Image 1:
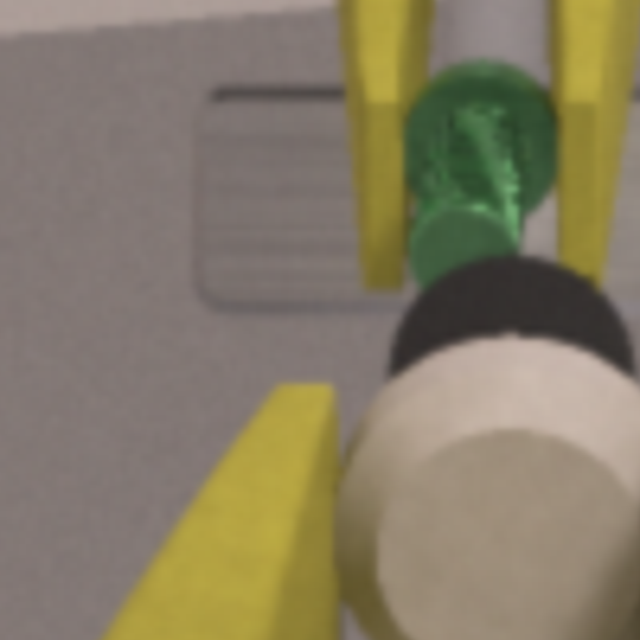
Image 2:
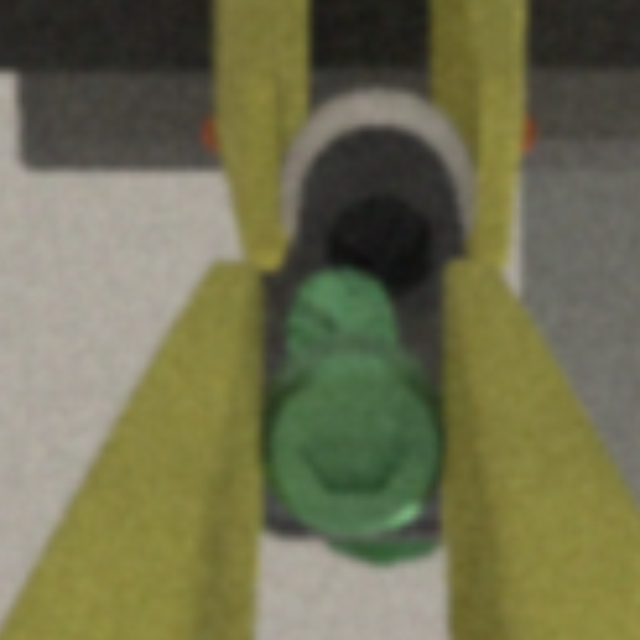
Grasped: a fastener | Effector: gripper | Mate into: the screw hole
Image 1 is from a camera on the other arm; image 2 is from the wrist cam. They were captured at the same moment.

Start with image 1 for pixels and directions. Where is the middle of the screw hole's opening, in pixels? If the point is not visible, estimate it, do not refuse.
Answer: (512, 373)
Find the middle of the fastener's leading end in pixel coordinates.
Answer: (463, 258)
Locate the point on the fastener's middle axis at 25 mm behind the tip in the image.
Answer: (483, 139)
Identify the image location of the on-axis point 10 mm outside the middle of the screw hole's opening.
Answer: (512, 311)
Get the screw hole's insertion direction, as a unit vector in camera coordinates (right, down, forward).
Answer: [0.00, 0.36, -0.93]
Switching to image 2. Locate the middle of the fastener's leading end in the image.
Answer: (339, 317)
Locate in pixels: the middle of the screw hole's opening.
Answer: (380, 249)
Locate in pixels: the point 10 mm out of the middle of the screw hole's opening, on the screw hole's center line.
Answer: (381, 282)
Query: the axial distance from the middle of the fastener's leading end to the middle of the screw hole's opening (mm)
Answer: 22 mm
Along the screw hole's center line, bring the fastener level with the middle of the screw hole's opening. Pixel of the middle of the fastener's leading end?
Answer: (341, 240)
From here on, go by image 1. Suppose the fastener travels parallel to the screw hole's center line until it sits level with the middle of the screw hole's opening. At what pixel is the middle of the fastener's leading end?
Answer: (456, 385)
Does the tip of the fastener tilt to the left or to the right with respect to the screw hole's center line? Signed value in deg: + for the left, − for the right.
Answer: 1.9
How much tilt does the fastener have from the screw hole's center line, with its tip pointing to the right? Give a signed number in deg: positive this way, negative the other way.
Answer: -1.9
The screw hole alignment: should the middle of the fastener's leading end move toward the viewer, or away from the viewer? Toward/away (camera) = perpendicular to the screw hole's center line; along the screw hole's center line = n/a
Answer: toward
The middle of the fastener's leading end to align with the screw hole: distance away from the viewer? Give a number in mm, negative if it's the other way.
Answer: -1
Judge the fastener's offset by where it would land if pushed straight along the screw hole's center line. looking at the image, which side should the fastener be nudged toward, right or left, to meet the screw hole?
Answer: right
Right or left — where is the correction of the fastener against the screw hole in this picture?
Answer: Right
